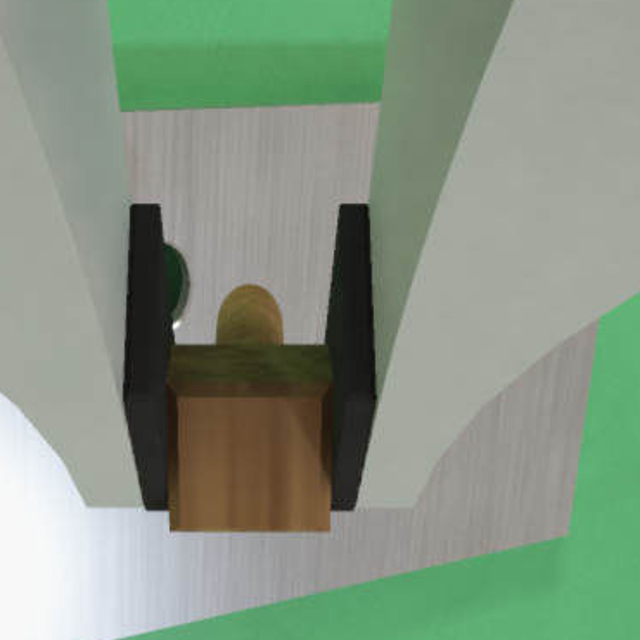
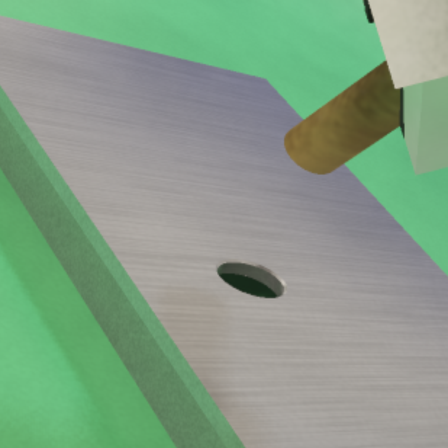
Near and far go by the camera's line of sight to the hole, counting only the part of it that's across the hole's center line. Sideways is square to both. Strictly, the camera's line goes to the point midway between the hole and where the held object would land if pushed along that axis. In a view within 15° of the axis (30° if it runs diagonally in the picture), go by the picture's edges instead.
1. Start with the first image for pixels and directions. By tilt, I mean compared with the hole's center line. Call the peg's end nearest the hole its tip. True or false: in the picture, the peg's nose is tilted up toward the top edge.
True
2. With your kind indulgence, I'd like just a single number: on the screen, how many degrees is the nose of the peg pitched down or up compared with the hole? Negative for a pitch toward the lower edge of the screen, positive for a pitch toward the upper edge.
+16°
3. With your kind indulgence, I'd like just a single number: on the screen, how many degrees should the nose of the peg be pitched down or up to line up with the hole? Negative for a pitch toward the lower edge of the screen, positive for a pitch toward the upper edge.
-16°
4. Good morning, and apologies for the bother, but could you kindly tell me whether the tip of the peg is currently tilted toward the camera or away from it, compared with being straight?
Away
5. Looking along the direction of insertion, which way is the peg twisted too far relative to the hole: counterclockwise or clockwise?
counterclockwise
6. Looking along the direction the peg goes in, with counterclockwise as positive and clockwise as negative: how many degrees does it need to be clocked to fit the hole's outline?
-3°
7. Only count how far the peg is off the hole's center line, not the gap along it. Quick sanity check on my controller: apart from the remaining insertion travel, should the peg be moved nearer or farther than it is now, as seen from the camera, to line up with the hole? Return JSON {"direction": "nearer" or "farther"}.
{"direction": "farther"}
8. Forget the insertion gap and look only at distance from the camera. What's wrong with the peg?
Too close to the camera.
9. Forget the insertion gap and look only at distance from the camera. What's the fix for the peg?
Move it away from the camera.
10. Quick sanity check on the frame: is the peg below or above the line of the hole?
Above
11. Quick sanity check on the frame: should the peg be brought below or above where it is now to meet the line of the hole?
Below
